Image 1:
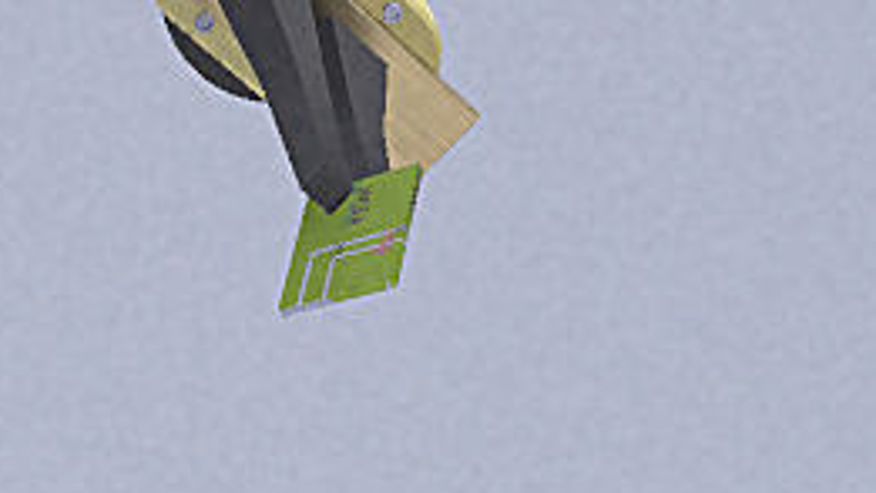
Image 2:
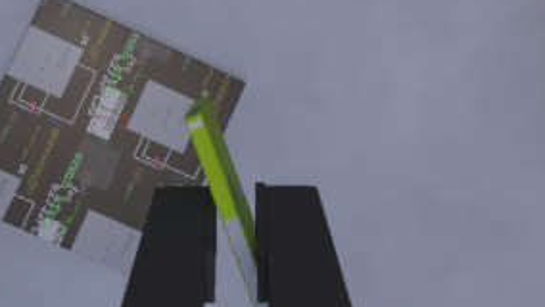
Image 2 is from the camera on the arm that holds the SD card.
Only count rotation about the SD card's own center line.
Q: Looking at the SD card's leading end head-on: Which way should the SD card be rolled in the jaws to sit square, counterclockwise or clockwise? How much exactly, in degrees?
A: counterclockwise, 21°
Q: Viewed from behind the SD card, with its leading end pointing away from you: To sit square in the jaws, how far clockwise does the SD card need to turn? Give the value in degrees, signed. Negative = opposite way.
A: 21
